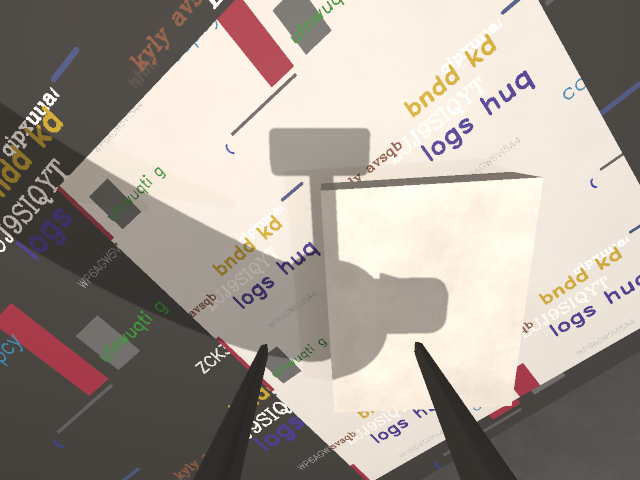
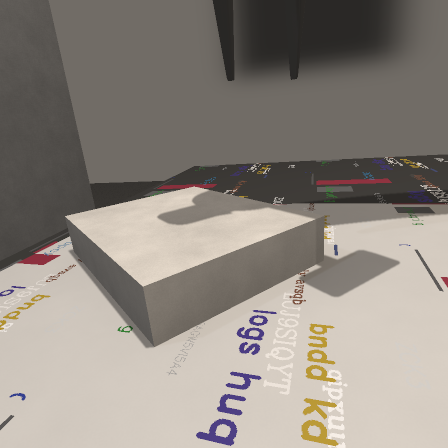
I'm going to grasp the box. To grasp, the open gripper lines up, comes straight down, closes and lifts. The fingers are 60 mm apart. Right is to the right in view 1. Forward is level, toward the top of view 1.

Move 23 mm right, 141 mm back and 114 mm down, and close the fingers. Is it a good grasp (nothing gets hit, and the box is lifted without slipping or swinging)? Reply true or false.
false

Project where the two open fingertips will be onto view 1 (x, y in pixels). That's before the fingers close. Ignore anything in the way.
(324, 406) and (393, 405)

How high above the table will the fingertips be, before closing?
20 mm

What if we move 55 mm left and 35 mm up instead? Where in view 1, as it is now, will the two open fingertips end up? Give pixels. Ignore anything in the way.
(72, 415) and (263, 414)

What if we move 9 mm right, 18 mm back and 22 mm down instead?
(295, 352) and (418, 350)

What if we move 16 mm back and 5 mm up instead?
(267, 390) and (414, 388)

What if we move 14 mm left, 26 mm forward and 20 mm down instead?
(241, 271) and (375, 268)
